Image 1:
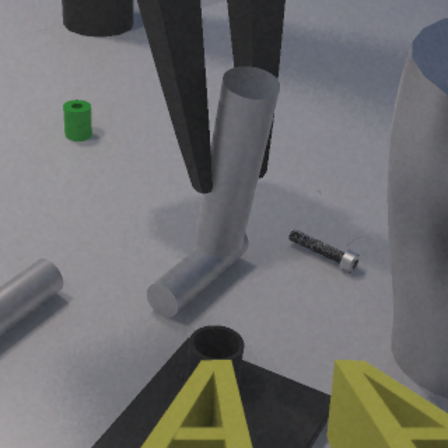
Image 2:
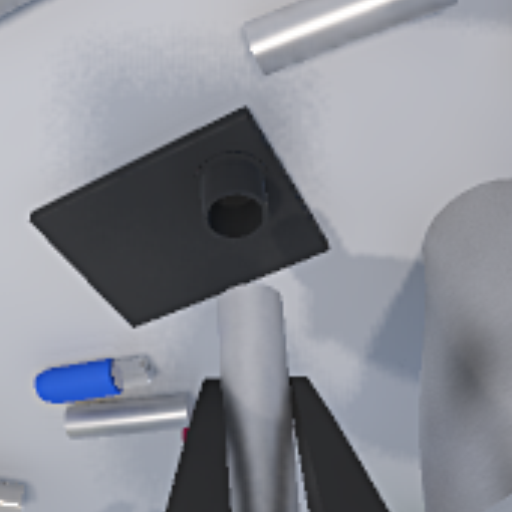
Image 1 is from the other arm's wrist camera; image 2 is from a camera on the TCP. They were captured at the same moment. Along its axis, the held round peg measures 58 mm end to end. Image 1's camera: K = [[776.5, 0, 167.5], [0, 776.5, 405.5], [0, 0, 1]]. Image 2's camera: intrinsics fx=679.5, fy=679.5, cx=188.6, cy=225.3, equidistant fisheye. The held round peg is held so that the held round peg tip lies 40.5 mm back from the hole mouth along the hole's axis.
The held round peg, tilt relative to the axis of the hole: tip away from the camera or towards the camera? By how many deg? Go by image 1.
7° away
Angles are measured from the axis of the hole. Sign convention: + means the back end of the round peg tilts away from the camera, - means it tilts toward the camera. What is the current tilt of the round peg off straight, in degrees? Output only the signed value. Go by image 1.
-7
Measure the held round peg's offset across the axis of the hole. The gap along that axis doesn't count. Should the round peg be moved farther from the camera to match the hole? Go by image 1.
No
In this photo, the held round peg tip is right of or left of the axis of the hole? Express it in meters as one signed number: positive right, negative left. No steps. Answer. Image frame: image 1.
-0.003
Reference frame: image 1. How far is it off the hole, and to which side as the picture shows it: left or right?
3 mm to the left
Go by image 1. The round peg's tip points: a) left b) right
a
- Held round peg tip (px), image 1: (218, 240)
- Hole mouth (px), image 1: (216, 342)
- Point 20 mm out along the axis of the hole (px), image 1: (221, 300)
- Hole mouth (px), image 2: (235, 216)
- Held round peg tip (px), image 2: (250, 302)
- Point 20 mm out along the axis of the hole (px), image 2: (239, 263)
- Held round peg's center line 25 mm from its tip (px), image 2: (255, 391)
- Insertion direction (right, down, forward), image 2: [-0.01, -0.66, 0.75]
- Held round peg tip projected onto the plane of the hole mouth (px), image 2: (240, 200)
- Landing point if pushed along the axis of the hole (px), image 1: (210, 331)
